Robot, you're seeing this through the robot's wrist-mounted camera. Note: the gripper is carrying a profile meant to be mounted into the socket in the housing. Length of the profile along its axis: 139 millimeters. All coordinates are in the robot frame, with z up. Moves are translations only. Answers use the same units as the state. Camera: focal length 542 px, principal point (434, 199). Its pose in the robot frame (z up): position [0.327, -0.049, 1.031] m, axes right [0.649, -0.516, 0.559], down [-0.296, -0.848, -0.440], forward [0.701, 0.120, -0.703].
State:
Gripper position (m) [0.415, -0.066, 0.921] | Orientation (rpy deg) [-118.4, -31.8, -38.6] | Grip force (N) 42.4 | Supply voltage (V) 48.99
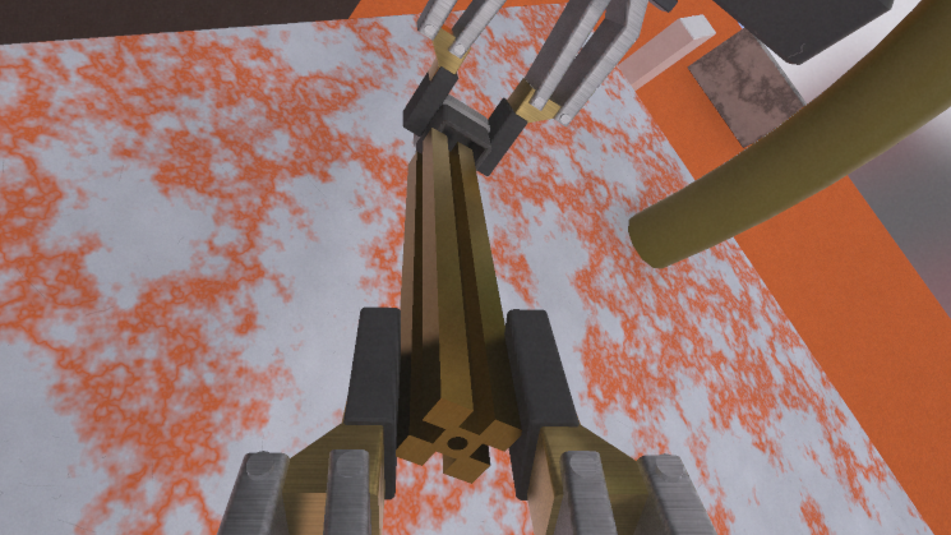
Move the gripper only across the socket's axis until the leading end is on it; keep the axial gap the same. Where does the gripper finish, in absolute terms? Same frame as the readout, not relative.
[0.419, -0.071, 0.923]
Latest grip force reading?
42.4 N
